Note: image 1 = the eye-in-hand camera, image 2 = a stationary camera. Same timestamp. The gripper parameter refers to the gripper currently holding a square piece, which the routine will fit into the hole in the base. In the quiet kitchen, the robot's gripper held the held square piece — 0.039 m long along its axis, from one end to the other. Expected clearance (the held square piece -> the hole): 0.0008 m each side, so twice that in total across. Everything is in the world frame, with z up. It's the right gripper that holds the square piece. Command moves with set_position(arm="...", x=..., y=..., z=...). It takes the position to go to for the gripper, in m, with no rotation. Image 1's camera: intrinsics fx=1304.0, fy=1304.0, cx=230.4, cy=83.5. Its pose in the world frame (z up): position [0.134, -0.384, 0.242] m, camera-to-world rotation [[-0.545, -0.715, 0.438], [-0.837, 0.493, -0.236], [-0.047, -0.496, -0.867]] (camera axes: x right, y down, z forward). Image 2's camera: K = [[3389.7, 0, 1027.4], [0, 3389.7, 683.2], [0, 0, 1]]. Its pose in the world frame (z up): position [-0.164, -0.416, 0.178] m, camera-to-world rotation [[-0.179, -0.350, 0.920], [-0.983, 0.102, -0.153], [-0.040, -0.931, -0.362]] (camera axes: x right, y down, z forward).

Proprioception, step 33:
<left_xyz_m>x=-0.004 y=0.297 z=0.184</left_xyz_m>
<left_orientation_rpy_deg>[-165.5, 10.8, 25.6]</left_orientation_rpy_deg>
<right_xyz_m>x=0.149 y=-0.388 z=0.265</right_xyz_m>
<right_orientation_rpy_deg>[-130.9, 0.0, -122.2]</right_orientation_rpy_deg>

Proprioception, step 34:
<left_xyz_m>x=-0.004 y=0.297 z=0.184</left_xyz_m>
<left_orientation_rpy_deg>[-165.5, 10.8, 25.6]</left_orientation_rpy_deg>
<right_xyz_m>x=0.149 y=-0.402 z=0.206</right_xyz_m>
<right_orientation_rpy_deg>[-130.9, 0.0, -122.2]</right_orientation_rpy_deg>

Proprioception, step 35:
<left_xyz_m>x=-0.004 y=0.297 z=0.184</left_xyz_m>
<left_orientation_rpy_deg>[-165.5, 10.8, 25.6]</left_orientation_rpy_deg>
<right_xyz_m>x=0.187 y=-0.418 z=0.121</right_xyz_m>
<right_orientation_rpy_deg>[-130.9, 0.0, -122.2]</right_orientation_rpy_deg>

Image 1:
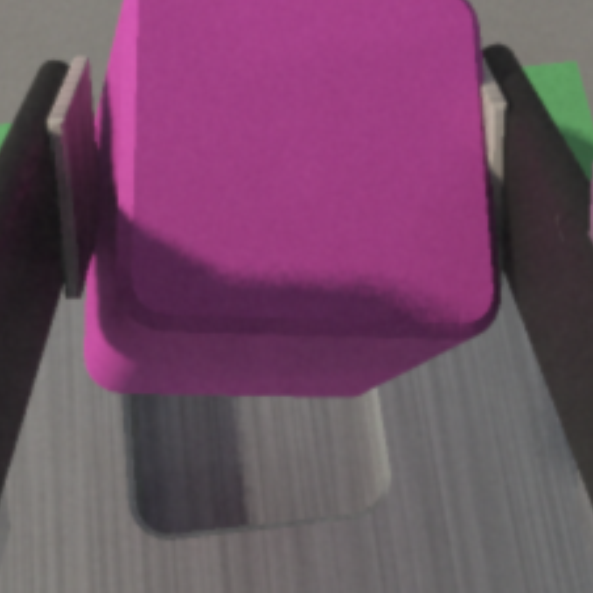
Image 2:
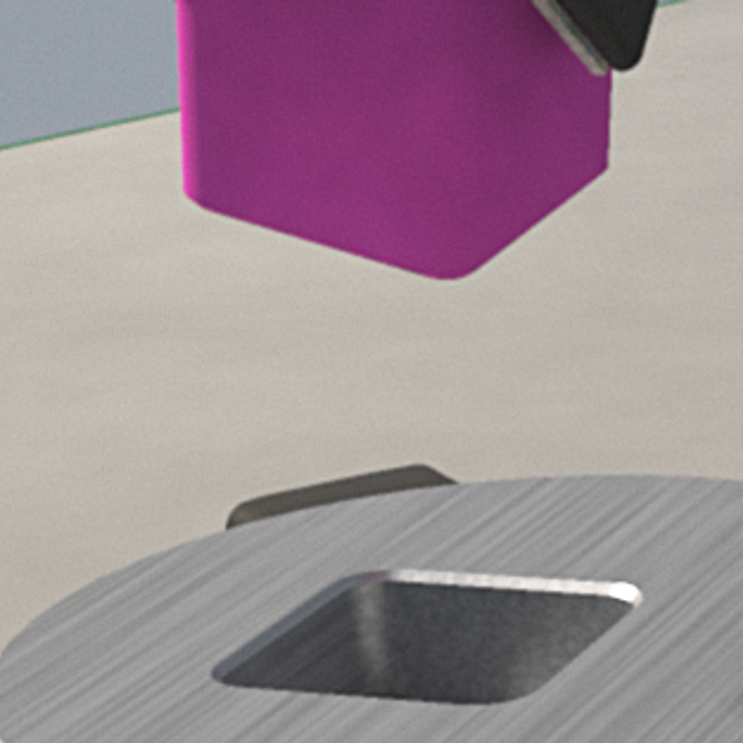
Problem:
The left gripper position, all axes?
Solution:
x=-0.004 y=0.297 z=0.184

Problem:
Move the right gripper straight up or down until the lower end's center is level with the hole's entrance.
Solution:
set_position(arm="right", x=0.187, y=-0.418, z=0.073)

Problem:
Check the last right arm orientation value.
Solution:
[-130.9, 0.0, -122.2]
